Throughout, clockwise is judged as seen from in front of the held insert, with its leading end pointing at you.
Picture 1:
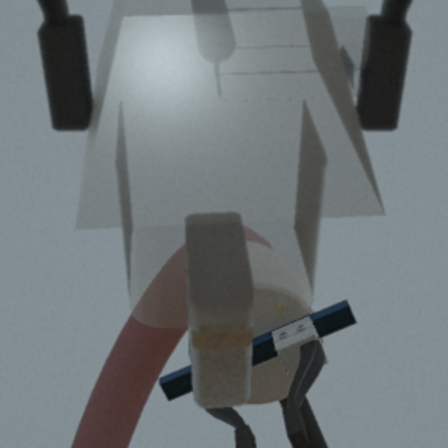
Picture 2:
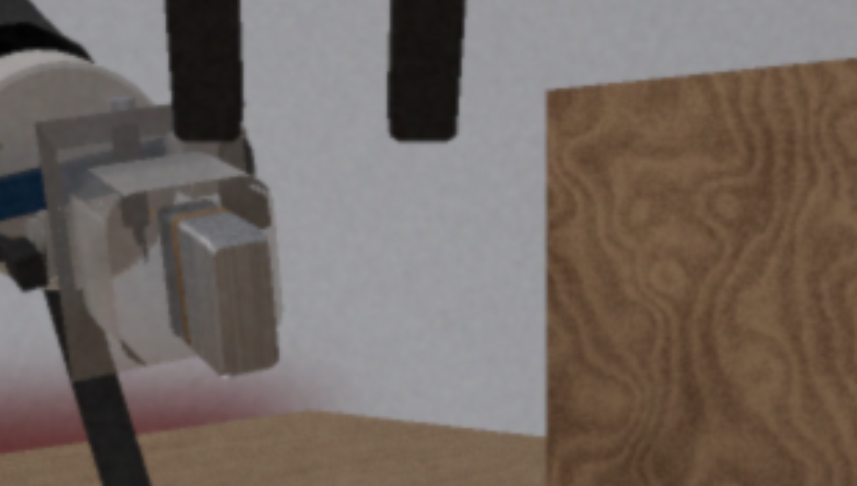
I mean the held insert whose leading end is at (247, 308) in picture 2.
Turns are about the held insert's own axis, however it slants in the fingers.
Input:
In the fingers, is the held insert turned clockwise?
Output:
Yes
